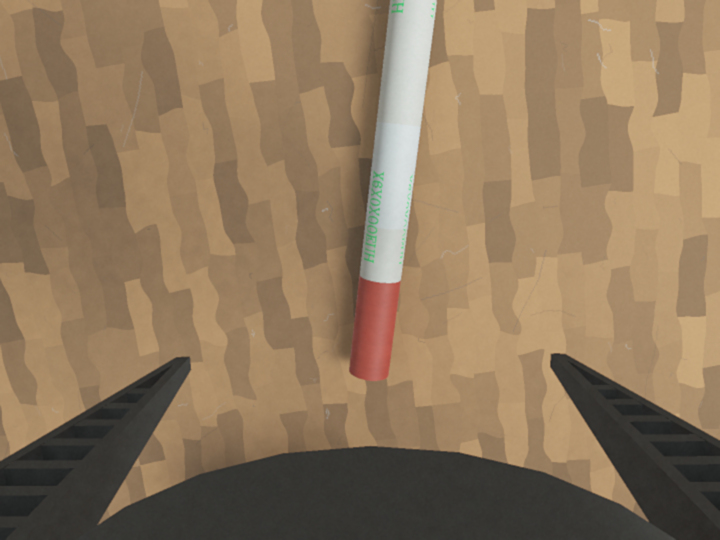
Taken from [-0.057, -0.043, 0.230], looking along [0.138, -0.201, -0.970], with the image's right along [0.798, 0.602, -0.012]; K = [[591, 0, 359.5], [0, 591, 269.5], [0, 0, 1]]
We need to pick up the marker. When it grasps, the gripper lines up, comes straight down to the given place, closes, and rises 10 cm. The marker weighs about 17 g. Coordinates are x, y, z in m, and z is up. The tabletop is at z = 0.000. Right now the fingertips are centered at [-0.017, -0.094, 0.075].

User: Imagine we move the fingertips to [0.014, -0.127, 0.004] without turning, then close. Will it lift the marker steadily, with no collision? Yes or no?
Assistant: No

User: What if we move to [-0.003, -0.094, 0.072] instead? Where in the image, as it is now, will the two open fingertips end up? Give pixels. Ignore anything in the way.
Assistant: [233, 387] and [584, 384]
